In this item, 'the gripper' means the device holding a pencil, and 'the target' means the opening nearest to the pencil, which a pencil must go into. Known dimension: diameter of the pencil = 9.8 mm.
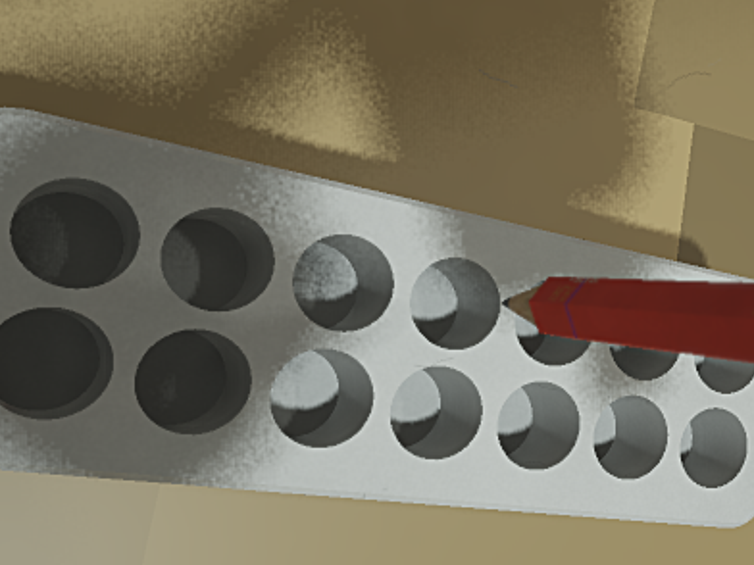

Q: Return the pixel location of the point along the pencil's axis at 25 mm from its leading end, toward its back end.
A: (567,308)
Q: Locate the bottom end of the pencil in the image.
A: (504,302)
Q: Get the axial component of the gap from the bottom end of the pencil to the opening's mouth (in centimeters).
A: 2.08
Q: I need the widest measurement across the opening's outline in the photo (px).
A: 92
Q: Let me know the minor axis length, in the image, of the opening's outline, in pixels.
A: 90
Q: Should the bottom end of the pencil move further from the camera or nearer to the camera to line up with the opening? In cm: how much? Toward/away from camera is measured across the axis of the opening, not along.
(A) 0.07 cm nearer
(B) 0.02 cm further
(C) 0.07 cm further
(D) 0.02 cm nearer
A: A
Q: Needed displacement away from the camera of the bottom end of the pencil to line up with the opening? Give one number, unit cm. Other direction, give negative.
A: -0.07
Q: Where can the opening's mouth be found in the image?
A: (456,303)
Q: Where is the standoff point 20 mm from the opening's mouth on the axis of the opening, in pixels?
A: (498,301)
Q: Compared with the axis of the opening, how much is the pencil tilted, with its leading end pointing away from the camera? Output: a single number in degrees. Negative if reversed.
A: 1
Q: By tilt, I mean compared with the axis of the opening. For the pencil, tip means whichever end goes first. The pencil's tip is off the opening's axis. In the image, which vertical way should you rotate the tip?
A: Down
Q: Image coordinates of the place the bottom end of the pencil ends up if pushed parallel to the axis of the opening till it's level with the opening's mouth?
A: (460,304)
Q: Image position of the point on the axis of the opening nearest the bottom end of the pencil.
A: (500,301)
